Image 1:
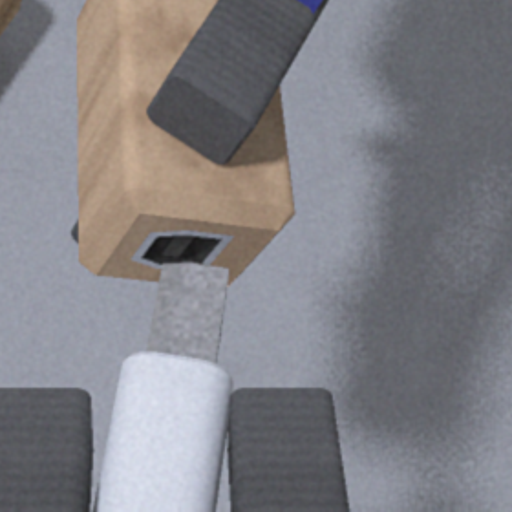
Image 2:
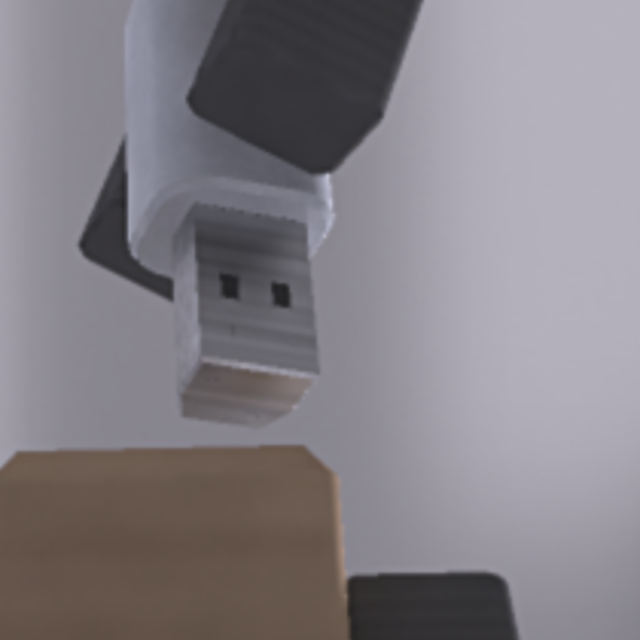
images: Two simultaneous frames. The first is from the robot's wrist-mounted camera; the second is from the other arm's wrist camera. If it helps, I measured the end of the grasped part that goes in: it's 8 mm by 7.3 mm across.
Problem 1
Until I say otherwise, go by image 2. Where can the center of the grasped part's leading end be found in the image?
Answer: [240, 397]
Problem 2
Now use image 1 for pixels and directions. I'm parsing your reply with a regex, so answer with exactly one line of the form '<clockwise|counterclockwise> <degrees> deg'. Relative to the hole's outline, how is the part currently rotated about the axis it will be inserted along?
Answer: counterclockwise 19 deg
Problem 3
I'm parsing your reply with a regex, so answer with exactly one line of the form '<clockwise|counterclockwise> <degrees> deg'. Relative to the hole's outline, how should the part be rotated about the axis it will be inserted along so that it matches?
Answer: clockwise 19 deg
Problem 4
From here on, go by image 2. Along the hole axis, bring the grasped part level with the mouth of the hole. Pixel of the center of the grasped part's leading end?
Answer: [244, 488]
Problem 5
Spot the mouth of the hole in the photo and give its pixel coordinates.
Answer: [170, 489]
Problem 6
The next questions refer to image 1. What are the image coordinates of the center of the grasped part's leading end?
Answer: [195, 280]
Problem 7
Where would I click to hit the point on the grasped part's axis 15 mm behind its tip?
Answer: [173, 406]
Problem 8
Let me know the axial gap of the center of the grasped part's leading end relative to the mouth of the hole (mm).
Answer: 5.8
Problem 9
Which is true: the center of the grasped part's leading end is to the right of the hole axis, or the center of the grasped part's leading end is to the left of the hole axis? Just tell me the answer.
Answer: right
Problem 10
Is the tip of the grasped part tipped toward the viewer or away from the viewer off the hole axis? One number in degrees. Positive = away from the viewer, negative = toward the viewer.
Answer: 4
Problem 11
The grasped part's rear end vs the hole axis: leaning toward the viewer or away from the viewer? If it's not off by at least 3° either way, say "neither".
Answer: toward
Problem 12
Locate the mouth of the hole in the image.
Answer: [179, 250]
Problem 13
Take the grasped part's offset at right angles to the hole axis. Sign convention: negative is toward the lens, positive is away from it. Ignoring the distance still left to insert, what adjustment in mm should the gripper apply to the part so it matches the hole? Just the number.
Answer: 4.3
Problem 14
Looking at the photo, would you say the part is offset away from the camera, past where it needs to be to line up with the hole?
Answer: No
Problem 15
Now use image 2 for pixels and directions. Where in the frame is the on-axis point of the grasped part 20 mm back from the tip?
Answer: [225, 144]
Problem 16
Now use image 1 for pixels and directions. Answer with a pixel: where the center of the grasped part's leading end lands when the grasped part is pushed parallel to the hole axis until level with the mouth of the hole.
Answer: [192, 233]
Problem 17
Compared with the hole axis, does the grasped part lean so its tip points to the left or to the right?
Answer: right
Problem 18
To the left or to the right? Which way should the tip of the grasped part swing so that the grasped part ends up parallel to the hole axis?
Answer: left
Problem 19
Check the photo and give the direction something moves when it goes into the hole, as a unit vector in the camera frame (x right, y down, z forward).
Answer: [-0.04, -0.83, 0.56]
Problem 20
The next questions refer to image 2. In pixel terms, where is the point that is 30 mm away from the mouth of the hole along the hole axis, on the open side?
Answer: [159, 56]
